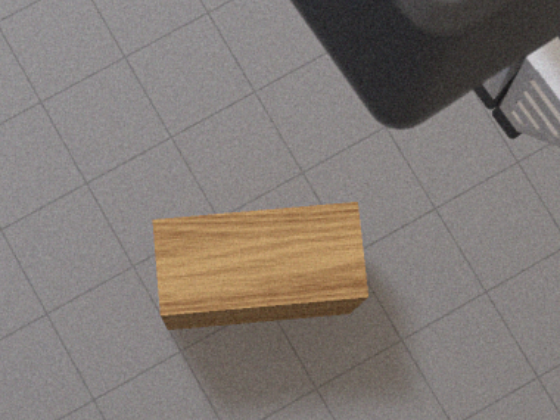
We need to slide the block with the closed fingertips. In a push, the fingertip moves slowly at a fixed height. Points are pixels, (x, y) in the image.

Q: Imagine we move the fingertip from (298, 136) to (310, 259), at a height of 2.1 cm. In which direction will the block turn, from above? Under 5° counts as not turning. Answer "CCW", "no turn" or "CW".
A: CW
